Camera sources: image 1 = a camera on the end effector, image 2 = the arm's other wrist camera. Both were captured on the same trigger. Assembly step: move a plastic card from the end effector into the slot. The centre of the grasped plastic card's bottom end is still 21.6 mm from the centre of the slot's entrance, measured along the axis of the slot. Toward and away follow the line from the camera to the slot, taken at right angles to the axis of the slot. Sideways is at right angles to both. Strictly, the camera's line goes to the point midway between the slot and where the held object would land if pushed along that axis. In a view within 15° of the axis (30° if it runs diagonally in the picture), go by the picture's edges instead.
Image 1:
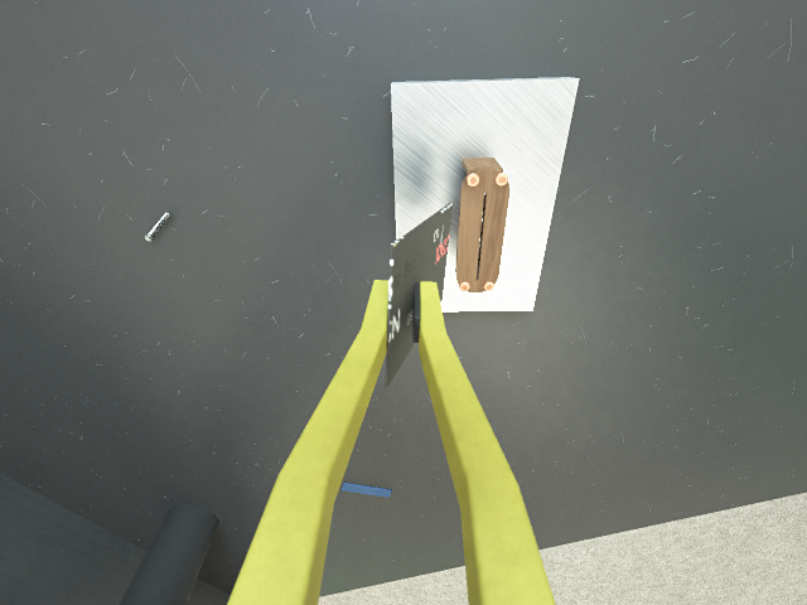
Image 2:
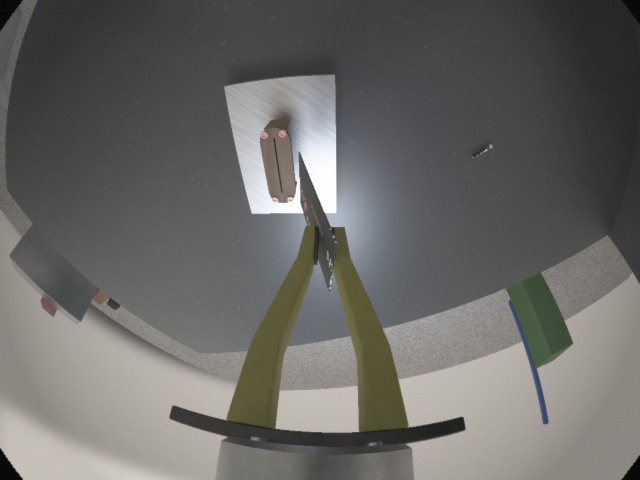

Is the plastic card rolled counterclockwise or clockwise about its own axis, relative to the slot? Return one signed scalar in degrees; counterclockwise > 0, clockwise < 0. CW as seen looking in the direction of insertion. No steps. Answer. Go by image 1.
-3
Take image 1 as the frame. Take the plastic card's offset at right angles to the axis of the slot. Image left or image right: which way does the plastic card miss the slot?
Image left
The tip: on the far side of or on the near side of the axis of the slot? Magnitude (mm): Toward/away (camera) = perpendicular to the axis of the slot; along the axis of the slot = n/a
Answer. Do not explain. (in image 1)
Near side, 8.7 mm
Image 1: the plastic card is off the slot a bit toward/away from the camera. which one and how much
toward, 8.7 mm
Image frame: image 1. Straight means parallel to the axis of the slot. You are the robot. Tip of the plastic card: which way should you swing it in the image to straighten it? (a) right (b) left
b
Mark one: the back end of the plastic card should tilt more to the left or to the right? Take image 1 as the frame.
right
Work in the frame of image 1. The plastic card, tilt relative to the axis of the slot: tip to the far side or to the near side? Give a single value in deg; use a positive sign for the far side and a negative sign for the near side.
14
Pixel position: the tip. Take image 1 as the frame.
(446,253)
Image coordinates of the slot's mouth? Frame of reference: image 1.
(481,239)
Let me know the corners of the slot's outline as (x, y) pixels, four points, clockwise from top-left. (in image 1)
(484,195), (486,195), (478,279), (476,279)
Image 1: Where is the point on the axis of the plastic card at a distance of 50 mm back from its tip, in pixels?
(419,285)
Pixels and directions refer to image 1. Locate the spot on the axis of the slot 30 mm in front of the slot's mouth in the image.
(489,263)
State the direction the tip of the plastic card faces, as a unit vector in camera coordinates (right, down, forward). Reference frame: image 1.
[0.33, -0.38, 0.86]
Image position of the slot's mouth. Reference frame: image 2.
(278,166)
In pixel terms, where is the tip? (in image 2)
(299,180)
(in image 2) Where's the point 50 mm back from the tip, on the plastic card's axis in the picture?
(316,225)
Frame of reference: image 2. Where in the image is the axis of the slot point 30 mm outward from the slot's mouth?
(270,183)
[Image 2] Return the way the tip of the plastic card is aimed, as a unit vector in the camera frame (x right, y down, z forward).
[-0.28, -0.77, 0.58]
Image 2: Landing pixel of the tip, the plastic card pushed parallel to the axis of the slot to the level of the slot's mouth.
(302,167)
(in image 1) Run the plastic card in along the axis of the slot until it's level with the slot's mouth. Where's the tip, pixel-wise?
(443,236)
